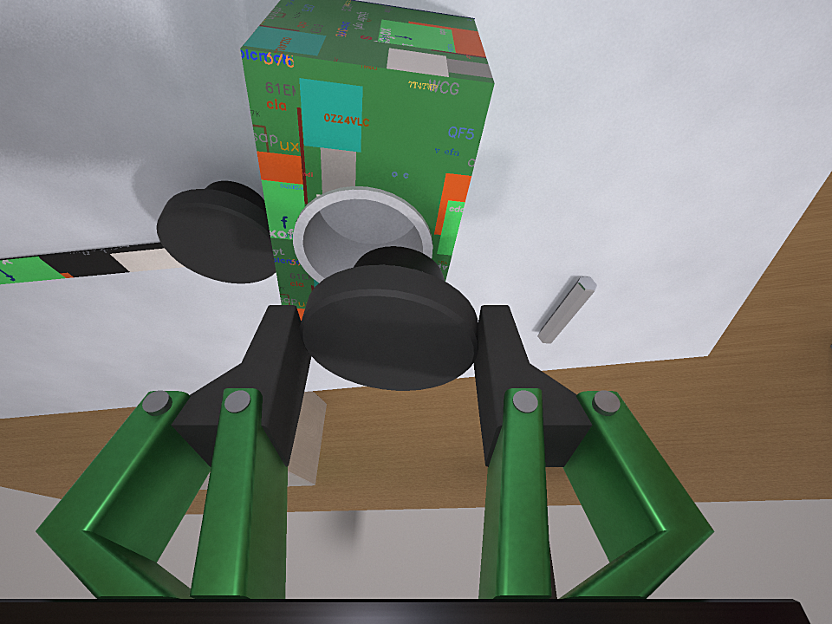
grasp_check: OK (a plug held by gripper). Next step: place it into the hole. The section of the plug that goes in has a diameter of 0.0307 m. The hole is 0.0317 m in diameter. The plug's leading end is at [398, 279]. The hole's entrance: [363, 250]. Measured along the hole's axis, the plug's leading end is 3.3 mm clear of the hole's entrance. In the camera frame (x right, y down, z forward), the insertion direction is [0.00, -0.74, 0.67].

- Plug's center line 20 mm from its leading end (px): [389, 340]
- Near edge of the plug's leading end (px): [402, 246]
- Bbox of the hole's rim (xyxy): [303, 199, 422, 292]
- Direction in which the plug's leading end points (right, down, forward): [0.08, -0.79, 0.61]
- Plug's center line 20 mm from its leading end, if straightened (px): [396, 336]
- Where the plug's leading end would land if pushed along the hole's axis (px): [398, 271]
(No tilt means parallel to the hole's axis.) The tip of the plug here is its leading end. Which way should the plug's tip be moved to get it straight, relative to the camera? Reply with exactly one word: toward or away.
away
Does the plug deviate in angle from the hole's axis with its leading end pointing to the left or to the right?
Right
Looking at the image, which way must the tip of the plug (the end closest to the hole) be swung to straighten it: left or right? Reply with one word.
left
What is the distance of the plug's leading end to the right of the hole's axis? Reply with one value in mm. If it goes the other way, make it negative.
10.0
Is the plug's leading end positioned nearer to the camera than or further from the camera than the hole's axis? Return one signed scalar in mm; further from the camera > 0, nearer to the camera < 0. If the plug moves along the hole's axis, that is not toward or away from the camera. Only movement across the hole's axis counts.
6.3
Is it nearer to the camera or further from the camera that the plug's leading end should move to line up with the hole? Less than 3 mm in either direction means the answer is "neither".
Nearer
